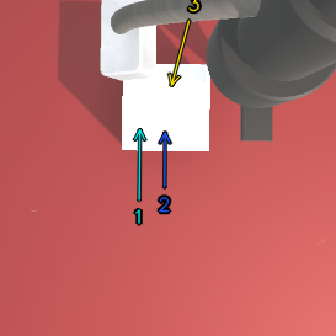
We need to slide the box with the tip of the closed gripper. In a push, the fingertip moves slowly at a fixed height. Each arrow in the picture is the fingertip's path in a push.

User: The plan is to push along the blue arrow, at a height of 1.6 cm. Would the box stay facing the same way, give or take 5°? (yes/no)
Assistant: yes
